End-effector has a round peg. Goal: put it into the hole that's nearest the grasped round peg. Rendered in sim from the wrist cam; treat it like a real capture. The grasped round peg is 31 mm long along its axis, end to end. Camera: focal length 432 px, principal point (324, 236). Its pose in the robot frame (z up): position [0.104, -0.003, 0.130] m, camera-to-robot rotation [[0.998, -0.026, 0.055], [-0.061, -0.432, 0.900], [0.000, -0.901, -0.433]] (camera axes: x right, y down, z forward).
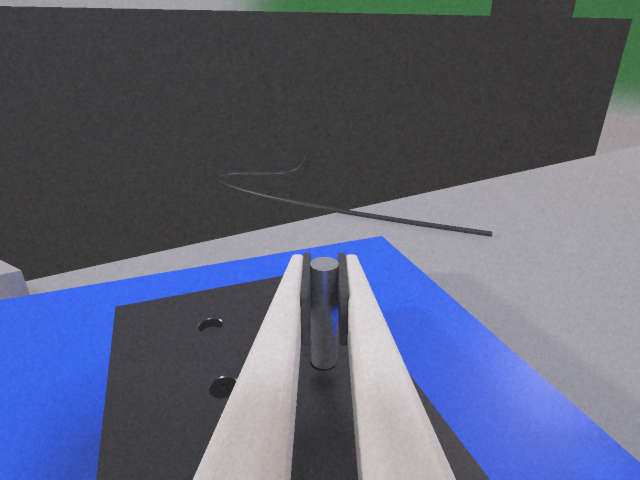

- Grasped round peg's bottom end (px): (324, 359)
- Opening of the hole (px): (323, 361)
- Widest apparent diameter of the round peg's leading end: 26 px
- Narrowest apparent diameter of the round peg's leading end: 18 px
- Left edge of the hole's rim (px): (310, 361)
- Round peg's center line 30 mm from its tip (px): (324, 265)
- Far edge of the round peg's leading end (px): (324, 351)
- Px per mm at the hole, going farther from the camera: 2.4
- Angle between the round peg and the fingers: 90°
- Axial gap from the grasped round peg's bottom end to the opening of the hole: 4.0 mm
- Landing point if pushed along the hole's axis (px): (324, 371)
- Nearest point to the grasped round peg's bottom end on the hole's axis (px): (323, 350)
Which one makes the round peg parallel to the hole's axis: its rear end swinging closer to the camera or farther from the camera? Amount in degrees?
0°
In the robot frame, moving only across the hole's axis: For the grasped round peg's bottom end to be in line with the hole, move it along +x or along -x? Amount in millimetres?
-x, 0.1 mm
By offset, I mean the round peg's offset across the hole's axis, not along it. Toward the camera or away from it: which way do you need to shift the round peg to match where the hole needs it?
Away
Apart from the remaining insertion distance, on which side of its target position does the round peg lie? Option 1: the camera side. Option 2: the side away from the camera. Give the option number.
1
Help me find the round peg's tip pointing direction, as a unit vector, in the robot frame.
[0.00, 0.00, -1.00]
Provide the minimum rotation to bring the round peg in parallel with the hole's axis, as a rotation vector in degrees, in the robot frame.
[0, 0, 0]
